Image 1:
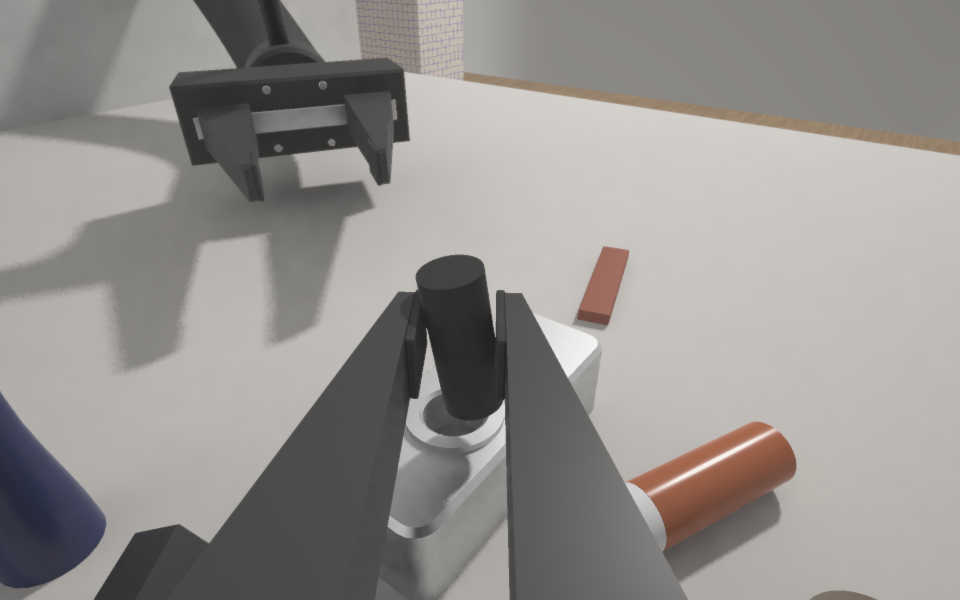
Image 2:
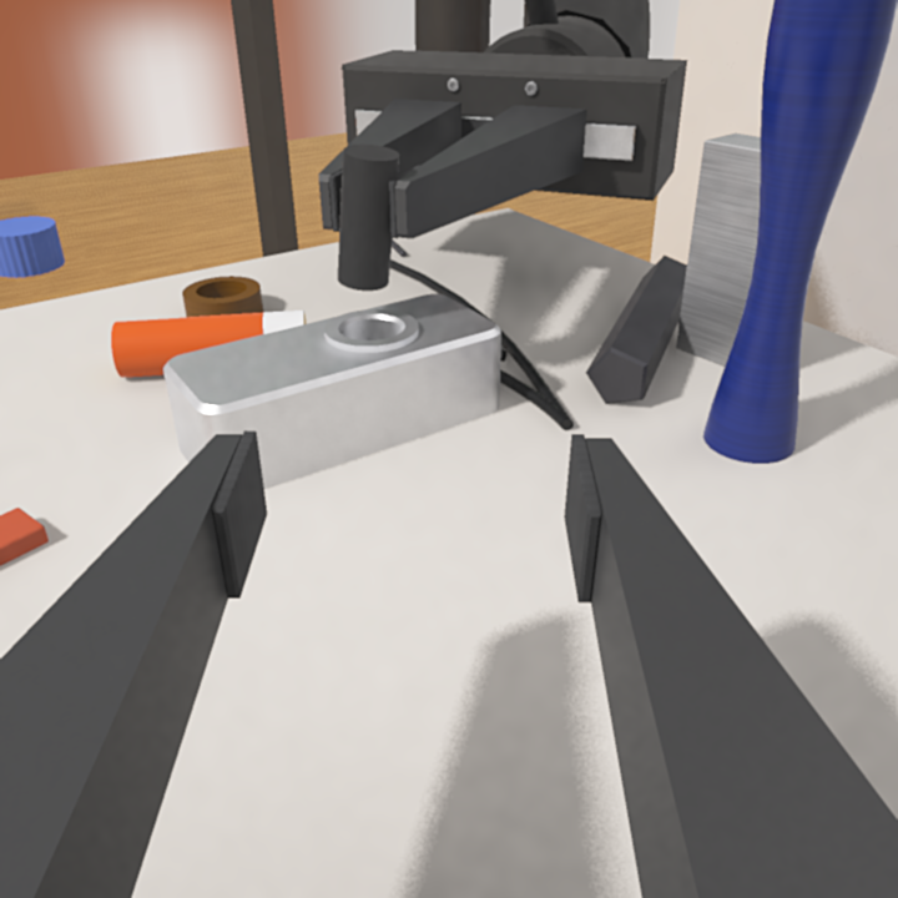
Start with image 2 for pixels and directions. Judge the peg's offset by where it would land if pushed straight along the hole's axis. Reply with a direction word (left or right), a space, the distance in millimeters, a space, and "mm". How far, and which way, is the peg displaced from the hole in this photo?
left 2 mm
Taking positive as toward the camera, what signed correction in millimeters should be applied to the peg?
+10 mm
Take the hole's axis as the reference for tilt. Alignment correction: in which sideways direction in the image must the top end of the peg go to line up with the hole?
Left
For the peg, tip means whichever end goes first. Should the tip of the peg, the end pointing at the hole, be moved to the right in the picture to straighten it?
Yes
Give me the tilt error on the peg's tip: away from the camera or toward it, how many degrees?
Away from the camera, 3.5°
